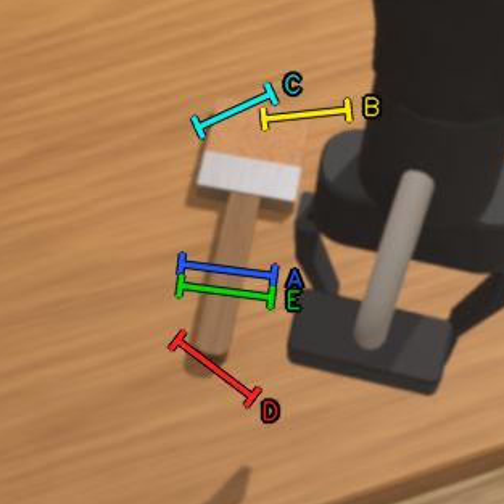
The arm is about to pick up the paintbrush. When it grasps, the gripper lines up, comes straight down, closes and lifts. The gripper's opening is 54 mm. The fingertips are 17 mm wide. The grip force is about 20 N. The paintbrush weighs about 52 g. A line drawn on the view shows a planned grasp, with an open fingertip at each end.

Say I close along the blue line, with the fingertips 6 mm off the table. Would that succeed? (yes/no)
yes
